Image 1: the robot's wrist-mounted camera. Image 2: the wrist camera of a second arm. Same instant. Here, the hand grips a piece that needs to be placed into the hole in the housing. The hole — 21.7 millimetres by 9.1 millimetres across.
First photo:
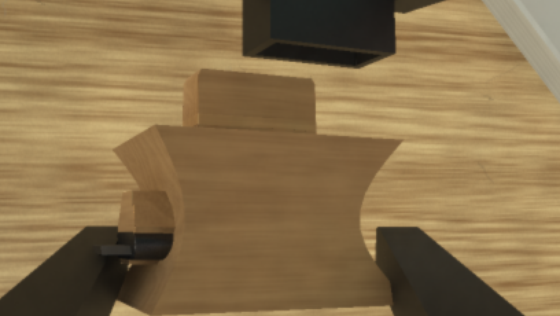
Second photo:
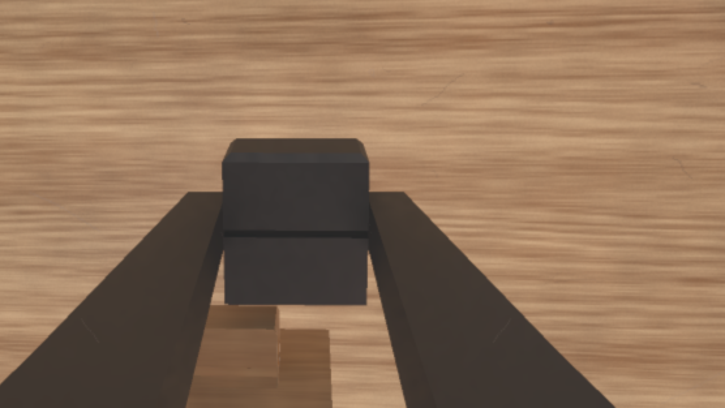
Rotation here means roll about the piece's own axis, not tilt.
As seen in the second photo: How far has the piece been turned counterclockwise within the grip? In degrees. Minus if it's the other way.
23
